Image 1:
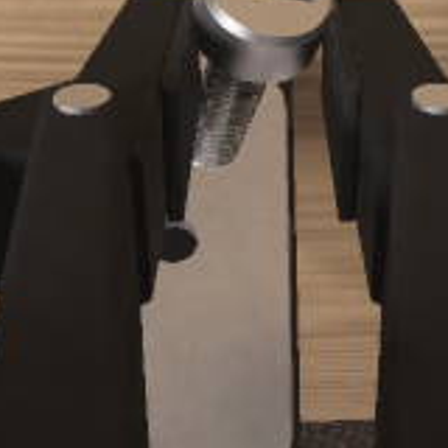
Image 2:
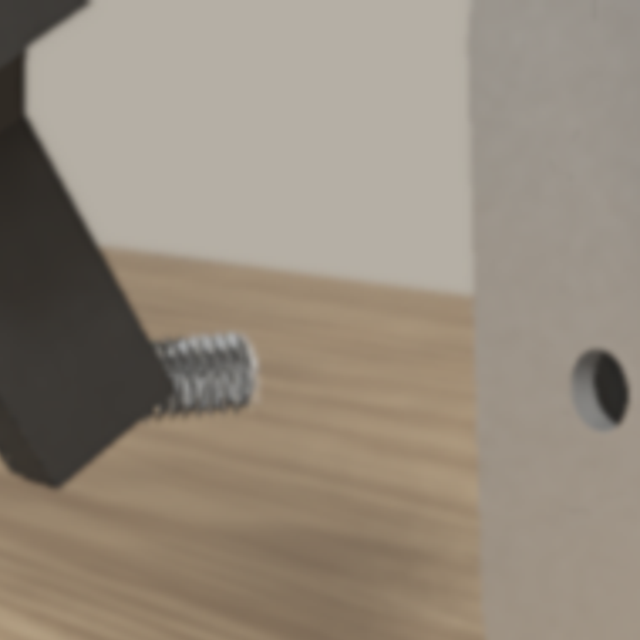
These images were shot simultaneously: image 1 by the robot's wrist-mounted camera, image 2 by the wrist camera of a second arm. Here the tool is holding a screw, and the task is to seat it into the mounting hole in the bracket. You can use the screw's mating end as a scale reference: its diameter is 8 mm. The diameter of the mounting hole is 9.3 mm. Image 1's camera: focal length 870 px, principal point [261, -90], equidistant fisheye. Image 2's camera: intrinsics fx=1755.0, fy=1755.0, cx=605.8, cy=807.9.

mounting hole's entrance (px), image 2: [599, 390]
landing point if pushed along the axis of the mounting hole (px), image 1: [220, 269]
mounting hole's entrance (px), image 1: [172, 240]
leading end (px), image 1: [209, 146]
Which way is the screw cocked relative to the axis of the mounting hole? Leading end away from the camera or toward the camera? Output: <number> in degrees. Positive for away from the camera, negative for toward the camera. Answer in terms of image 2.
-14
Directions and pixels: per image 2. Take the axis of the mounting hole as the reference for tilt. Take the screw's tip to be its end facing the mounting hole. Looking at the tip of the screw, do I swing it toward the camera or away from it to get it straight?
Away
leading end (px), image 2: [244, 373]
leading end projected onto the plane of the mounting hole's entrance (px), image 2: [544, 329]
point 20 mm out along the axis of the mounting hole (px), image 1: [162, 185]
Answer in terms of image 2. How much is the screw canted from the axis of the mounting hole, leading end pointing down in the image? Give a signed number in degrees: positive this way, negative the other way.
+4
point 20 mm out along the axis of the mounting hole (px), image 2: [466, 415]
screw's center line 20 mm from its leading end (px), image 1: [242, 60]
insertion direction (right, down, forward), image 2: [0.69, -0.29, 0.66]
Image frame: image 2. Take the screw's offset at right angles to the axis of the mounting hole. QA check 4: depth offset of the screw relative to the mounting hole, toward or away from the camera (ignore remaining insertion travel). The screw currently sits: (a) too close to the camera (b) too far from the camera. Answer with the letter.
b
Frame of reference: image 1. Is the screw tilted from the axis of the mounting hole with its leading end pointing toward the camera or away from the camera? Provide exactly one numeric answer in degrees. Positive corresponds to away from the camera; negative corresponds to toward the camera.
+3
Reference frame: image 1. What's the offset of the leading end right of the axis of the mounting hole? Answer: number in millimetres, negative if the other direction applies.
+7.7
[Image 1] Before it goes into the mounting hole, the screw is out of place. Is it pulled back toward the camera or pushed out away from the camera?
Pulled back
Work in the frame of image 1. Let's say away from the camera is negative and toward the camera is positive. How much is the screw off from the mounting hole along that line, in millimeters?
+7.1 mm
